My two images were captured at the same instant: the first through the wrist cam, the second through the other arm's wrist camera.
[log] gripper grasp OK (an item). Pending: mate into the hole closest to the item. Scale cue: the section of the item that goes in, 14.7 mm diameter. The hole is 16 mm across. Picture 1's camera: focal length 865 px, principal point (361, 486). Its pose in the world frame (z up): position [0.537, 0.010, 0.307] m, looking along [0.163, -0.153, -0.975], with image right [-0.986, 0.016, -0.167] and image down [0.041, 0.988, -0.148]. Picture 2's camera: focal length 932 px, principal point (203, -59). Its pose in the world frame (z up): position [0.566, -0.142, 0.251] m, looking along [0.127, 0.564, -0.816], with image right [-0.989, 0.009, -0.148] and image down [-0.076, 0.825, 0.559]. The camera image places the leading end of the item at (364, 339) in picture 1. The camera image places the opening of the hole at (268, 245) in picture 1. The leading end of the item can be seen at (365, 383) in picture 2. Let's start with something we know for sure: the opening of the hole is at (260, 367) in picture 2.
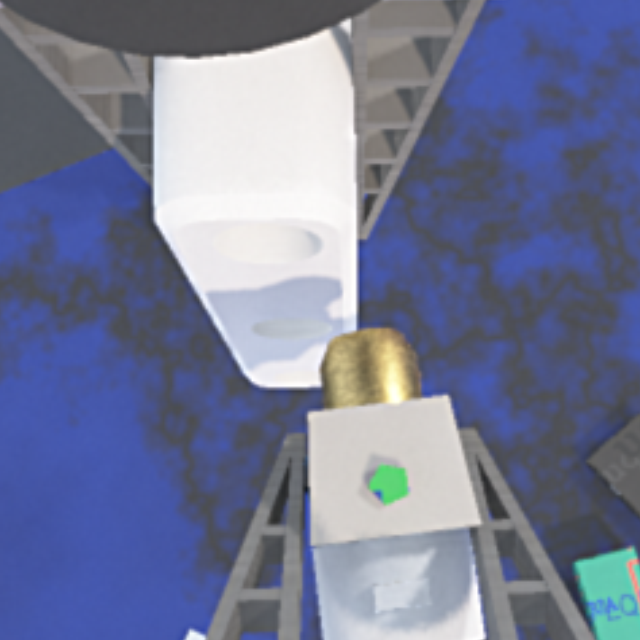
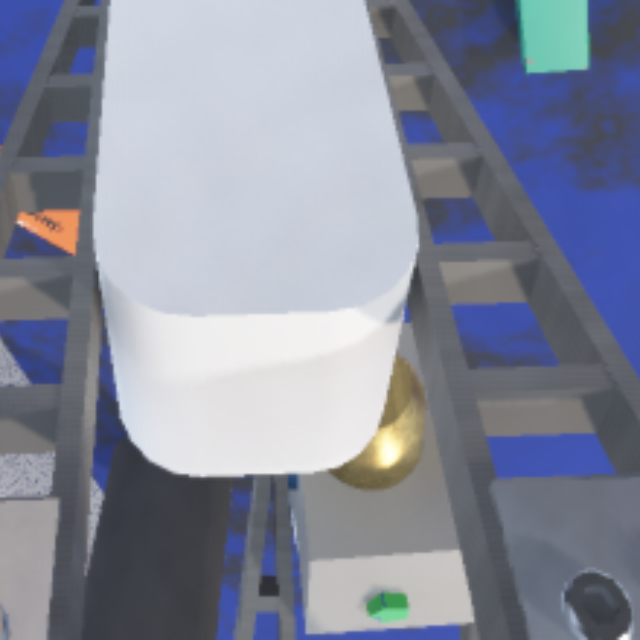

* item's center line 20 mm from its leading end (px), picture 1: (382, 471)
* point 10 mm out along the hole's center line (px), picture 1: (270, 312)
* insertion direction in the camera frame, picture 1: [-0.03, -1.00, 0.09]
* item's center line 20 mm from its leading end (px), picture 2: (367, 455)
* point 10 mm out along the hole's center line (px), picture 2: (259, 410)
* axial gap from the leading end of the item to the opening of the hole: 13.2 mm
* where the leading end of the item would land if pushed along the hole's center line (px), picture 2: (376, 327)
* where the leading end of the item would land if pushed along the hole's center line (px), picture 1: (362, 253)
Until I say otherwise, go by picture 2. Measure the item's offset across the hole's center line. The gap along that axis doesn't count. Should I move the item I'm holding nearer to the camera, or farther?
I should move it nearer.
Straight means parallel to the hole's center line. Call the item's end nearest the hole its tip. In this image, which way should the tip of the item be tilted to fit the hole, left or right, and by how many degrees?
Right, 6 degrees
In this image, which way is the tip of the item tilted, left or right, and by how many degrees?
Left, 6 degrees
